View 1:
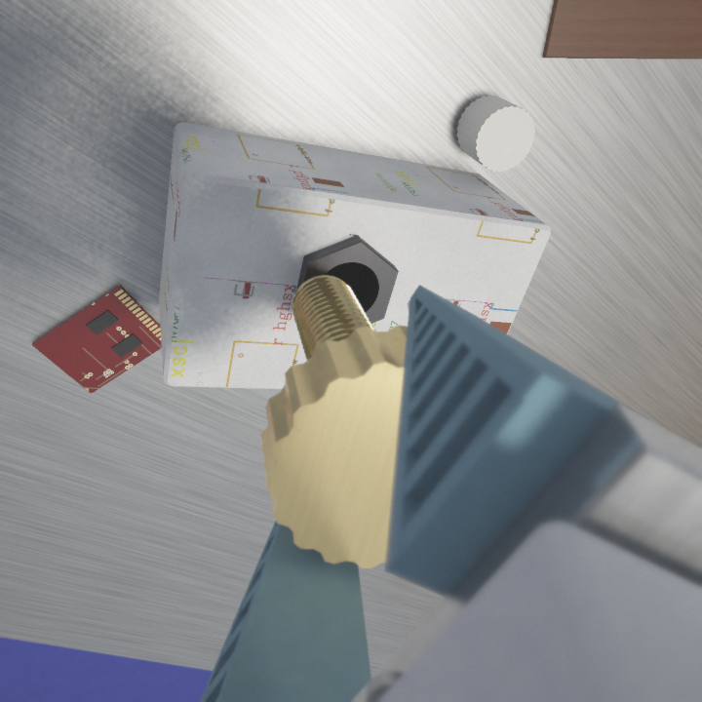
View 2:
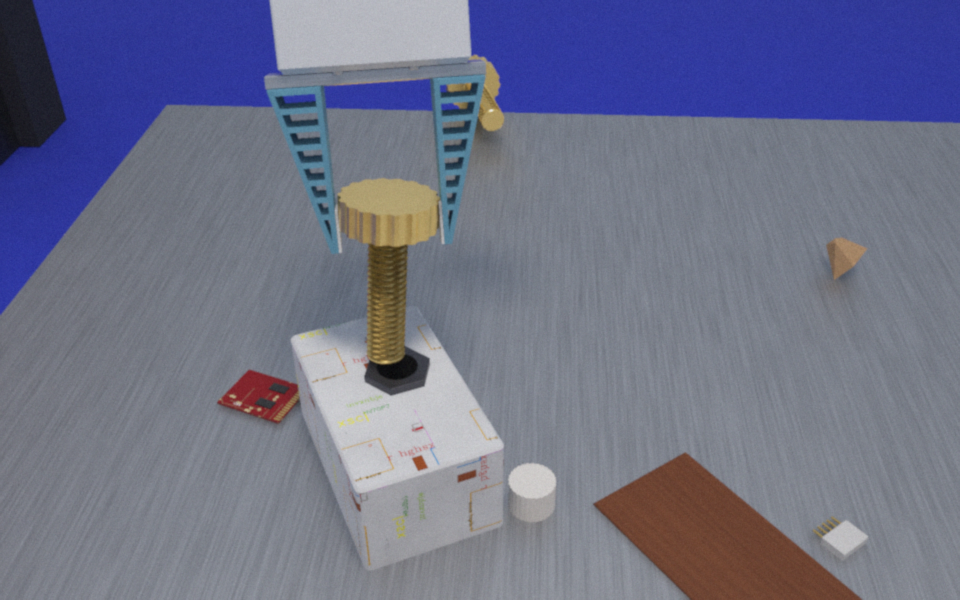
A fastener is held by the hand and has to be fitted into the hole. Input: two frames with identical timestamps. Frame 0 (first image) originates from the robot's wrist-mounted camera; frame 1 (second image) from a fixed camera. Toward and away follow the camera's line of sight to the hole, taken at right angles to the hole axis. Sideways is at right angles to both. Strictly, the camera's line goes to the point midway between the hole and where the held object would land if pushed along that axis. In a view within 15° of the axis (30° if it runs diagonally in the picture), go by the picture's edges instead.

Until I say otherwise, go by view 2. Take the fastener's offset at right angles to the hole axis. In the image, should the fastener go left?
No

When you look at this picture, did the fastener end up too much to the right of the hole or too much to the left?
left

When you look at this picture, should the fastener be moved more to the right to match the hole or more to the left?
right

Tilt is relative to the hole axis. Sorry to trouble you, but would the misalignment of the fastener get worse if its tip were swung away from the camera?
No

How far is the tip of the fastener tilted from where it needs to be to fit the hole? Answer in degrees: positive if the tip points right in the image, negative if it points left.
-5.2°

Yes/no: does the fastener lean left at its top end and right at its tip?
no

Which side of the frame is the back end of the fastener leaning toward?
Right

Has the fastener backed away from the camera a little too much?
Yes
